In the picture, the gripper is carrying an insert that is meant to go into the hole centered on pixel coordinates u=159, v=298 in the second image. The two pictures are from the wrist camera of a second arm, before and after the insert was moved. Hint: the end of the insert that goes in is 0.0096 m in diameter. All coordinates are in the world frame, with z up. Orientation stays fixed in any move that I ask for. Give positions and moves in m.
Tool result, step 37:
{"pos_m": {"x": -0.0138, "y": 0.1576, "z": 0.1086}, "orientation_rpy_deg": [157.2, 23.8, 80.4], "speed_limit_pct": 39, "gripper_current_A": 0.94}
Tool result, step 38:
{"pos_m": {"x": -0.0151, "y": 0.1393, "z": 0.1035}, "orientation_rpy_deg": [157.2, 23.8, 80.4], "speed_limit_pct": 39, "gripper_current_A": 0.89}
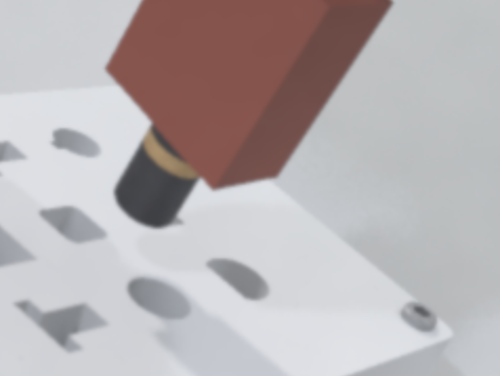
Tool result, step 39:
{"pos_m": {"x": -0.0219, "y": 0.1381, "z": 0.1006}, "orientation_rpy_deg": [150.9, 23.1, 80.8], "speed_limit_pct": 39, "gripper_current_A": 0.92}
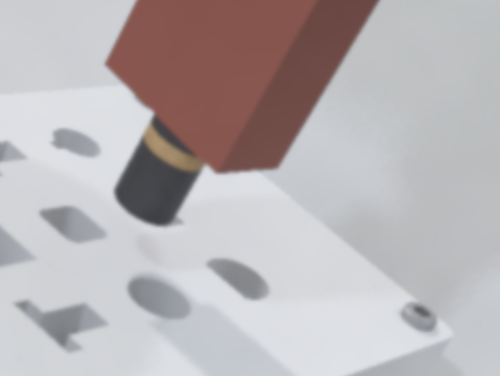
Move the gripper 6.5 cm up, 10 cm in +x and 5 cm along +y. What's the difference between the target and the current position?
{"x": 0.1000, "y": 0.0500, "z": 0.0650}
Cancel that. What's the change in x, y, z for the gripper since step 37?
{"x": -0.0081, "y": -0.0195, "z": -0.0080}
